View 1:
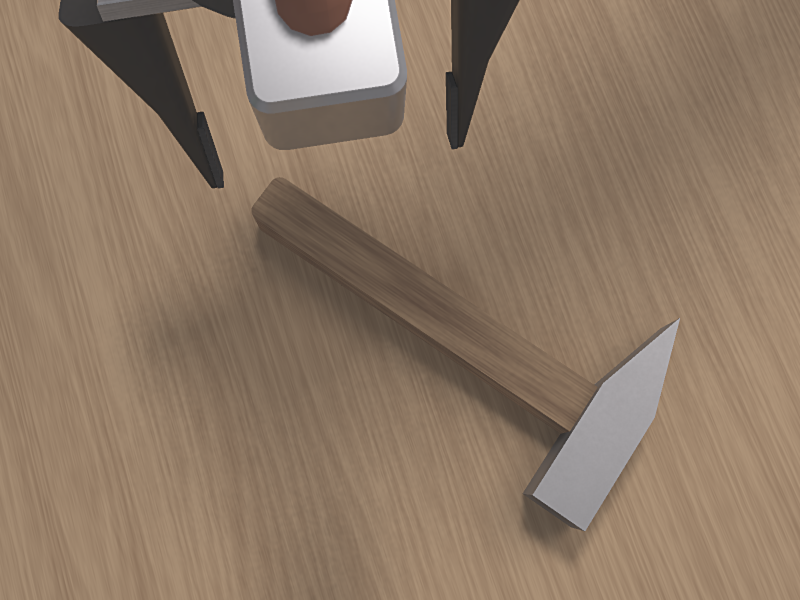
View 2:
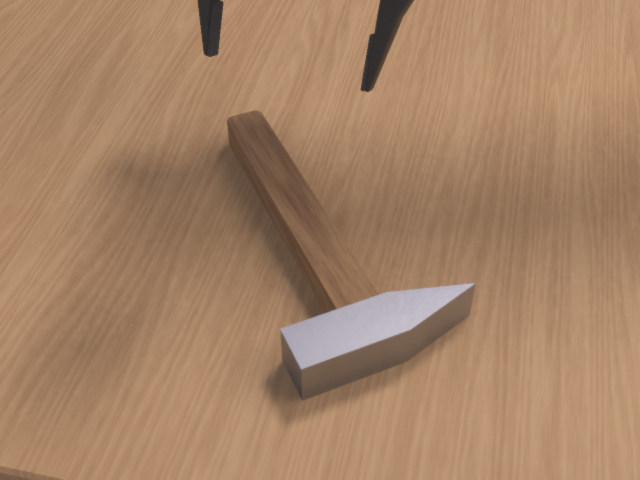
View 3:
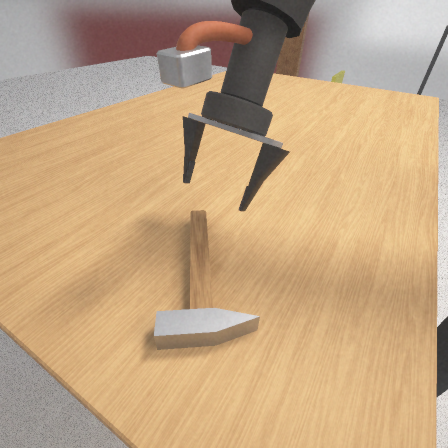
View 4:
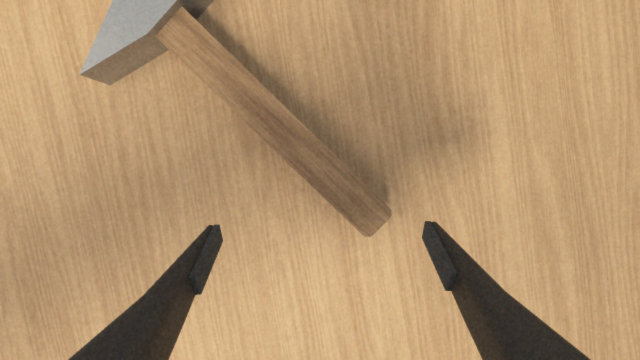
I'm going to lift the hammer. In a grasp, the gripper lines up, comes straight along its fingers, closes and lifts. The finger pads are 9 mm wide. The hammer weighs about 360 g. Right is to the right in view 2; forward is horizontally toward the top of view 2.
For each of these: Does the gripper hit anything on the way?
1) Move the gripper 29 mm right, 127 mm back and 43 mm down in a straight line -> Yes
